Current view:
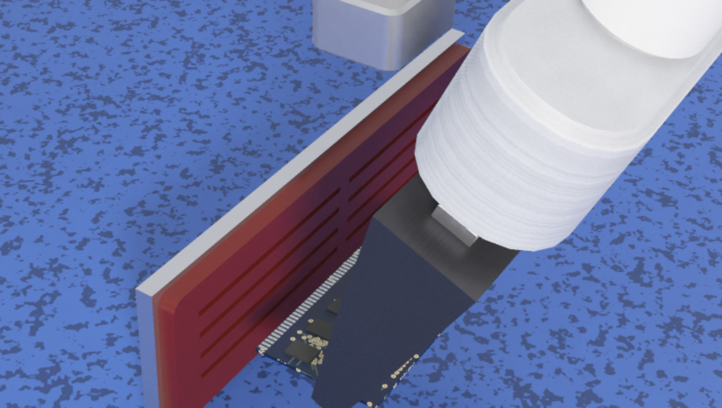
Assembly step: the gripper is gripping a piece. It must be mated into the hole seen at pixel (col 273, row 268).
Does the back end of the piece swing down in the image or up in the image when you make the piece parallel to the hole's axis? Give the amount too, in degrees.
0 deg

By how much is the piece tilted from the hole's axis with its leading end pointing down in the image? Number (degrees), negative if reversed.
0

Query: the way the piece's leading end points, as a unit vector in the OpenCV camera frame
[-0.85, -0.35, 0.39]

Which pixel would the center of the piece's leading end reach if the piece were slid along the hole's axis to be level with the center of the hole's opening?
[273, 256]

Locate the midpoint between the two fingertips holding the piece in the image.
[401, 324]

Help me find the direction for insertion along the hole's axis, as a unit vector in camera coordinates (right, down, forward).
[-0.85, -0.35, 0.39]

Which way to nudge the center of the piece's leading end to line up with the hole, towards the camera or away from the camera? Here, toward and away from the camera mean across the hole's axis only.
Away

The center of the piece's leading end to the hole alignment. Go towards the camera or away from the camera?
Away

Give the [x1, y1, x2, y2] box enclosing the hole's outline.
[201, 208, 337, 336]

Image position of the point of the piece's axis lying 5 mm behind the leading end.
[337, 285]

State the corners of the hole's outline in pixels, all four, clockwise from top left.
[201, 331], [337, 208], [337, 213], [201, 336]

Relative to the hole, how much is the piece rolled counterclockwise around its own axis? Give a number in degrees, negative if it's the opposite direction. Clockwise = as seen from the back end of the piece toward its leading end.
0

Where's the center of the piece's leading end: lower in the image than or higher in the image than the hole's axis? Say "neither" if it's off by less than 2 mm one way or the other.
Higher

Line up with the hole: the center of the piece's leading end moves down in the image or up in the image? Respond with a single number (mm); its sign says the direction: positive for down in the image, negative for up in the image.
4.3

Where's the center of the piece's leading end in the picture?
[326, 280]
